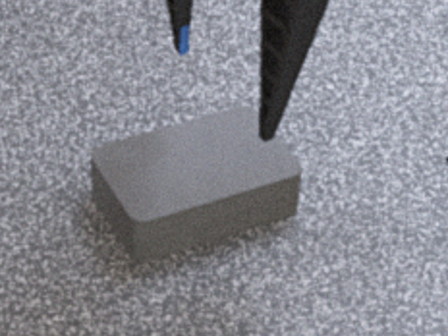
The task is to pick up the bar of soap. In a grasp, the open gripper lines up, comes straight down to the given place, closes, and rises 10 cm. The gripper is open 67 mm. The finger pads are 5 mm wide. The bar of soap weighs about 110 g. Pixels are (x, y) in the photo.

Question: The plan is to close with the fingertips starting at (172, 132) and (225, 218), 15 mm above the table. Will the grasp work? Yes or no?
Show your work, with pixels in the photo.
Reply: Way in: clear.
The fingers overlap it by 11 mm from their tips.
Width at the pads: 57 mm
Once gripped, the pads press on it head-on.
Weight: about 110 g
Center of mass: (195, 181), 2 mm horizontally from the middle of where it's gripped
The pads can hold that.
Answer: Yes
